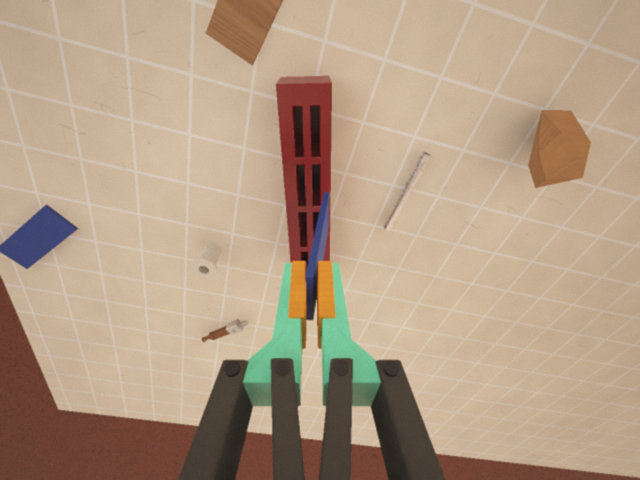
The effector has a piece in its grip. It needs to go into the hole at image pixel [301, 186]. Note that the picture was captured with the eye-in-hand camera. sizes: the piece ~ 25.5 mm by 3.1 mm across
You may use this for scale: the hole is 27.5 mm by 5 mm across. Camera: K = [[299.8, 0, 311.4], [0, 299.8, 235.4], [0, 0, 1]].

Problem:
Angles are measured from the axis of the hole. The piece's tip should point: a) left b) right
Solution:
a
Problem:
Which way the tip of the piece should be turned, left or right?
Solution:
It should be turned to the left.
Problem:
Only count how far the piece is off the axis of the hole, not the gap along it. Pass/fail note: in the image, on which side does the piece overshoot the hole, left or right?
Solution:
Right
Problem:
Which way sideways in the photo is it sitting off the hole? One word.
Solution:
right
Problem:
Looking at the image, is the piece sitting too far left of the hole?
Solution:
No
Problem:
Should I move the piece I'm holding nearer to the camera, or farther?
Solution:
I should move it nearer.
